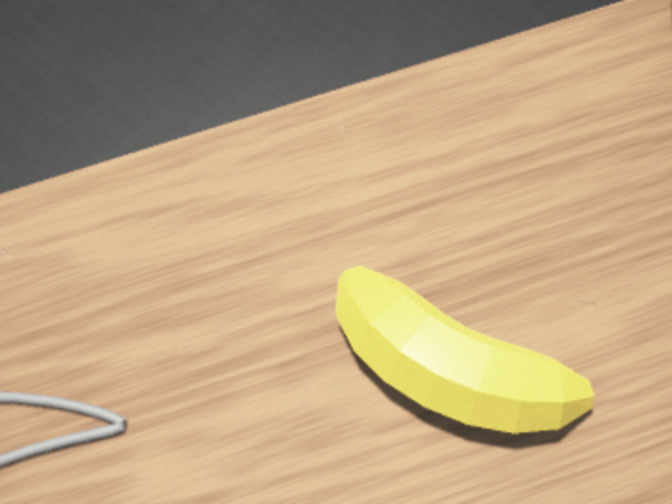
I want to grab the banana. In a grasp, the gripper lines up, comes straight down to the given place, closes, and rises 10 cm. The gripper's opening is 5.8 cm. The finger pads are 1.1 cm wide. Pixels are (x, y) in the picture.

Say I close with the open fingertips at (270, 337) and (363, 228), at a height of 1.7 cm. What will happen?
The fingers miss it, and close on air.
